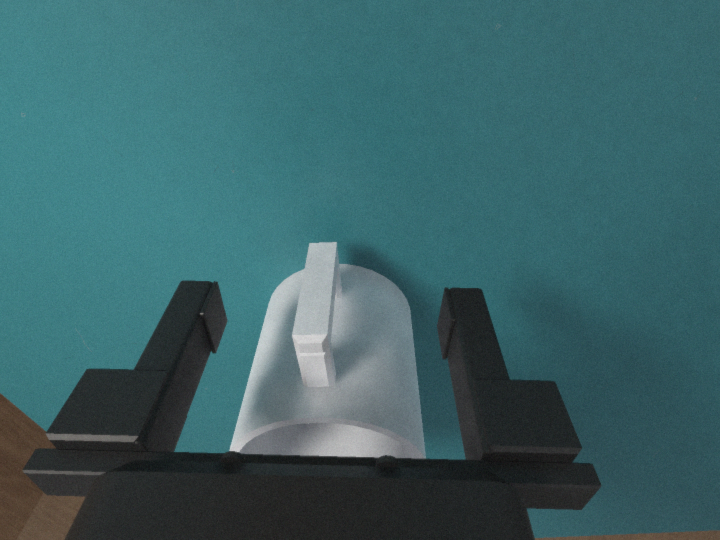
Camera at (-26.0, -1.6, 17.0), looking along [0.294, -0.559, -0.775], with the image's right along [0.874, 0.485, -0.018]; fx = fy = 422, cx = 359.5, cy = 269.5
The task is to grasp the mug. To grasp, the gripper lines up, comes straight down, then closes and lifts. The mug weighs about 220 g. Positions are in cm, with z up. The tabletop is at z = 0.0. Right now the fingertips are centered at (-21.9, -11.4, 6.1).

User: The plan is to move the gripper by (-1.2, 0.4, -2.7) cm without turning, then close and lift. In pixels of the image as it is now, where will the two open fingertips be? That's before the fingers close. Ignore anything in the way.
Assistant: (216, 237) and (413, 242)

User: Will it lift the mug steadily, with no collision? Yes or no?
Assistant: No

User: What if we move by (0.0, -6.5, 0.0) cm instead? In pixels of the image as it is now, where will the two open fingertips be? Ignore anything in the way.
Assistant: (178, 393) and (354, 397)

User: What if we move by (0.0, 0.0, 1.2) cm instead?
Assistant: (213, 325) and (444, 331)
